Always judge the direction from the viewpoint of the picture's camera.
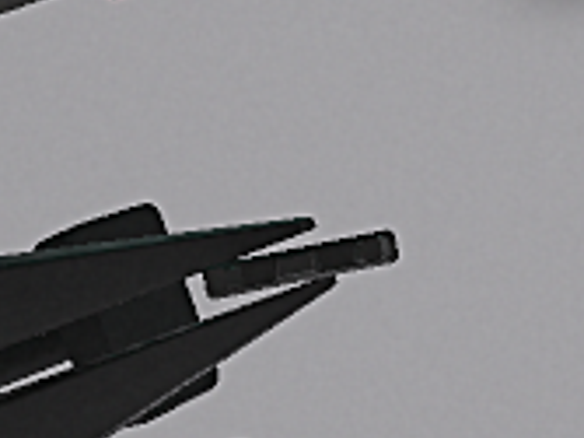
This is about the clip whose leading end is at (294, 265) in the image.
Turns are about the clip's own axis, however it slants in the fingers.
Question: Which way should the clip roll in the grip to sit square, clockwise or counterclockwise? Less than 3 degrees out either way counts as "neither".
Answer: Counterclockwise
